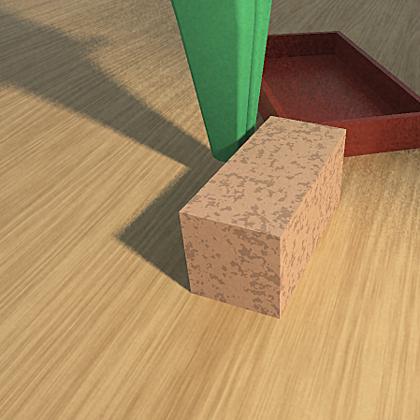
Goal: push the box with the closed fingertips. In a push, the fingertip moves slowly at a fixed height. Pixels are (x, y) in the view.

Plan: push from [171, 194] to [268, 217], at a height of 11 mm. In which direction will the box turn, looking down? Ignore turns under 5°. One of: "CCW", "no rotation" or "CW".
no rotation
